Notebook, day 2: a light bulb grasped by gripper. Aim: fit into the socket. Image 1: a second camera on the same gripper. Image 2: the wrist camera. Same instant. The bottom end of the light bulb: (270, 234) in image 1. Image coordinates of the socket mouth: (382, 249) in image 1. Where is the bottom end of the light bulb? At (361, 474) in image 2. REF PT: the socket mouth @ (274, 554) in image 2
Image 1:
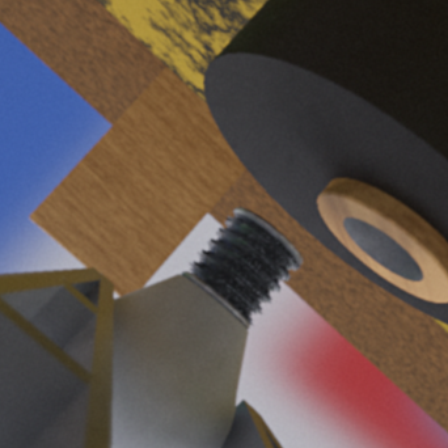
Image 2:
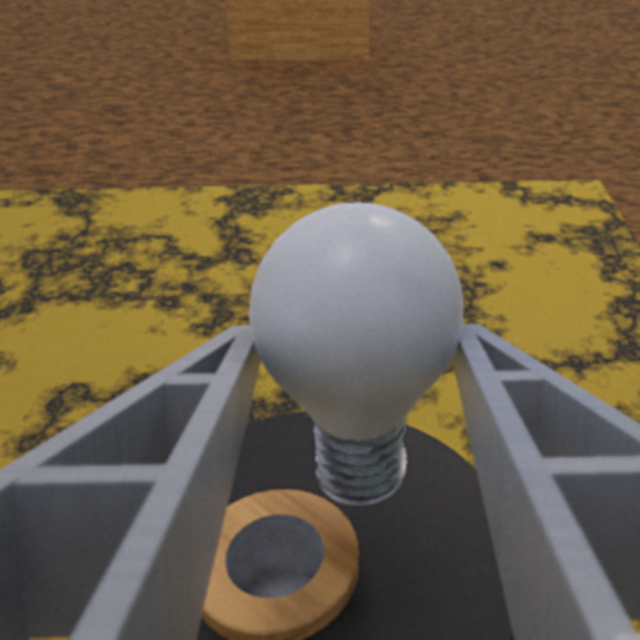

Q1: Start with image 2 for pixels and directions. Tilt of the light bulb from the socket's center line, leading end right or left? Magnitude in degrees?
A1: right, 1 degree

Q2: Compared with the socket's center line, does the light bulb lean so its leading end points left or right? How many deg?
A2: right, 1 degree

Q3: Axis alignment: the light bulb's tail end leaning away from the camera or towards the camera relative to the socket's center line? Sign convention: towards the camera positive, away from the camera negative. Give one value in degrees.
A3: -1

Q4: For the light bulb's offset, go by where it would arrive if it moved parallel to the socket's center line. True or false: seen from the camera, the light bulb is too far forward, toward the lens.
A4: False

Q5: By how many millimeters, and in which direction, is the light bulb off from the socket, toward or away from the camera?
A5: 8 mm away from the camera
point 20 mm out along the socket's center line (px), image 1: (315, 333)
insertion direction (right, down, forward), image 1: [0.64, -0.75, 0.18]
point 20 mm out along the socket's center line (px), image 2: (268, 477)
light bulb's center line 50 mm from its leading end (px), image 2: (355, 247)
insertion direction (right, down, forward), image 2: [-0.03, 0.87, 0.49]
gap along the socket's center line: 10 mm
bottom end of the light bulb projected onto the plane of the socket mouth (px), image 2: (361, 512)
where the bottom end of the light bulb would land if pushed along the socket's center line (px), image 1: (304, 193)

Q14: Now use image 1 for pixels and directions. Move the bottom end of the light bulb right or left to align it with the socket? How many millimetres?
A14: right, 18 mm

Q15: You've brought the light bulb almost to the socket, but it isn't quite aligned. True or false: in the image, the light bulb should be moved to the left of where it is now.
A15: False

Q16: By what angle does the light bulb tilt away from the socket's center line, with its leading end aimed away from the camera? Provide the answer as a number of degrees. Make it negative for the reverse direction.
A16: -1
